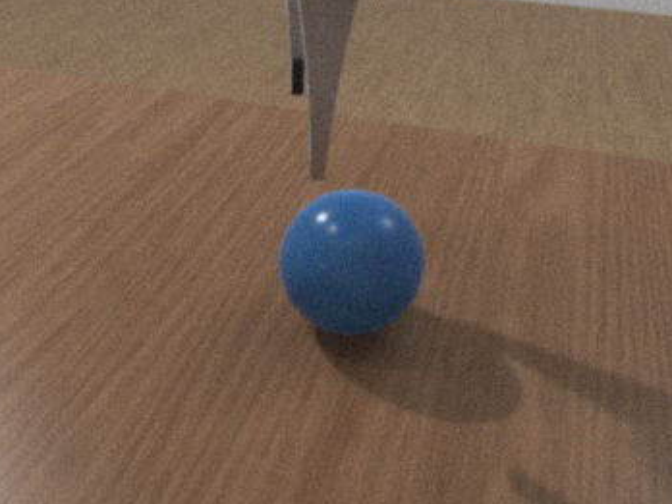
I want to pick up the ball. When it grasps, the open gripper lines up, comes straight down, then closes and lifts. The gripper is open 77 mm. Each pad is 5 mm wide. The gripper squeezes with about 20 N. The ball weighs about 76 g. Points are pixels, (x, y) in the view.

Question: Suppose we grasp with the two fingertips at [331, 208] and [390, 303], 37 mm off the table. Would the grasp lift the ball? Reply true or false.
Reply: true
